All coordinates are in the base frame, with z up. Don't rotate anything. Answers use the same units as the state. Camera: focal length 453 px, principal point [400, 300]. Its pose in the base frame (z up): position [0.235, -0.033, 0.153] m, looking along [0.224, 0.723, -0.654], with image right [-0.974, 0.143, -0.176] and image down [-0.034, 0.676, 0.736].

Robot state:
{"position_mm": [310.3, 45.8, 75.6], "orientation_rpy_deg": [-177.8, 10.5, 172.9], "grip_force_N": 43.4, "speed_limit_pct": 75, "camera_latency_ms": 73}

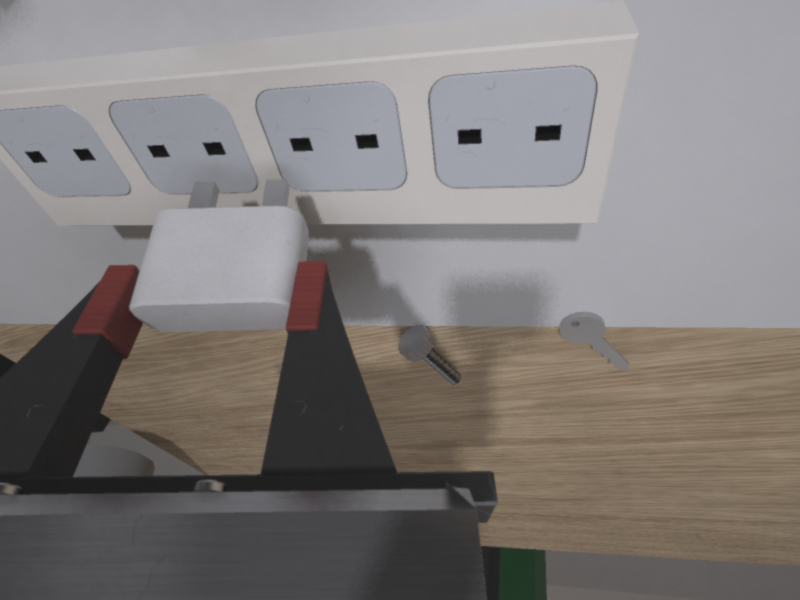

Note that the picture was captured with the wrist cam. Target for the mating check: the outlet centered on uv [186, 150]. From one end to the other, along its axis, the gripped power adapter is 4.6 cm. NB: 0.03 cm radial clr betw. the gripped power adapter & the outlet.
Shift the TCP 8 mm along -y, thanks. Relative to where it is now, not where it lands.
[0.0, -8.0, 0.0]
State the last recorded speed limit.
75%
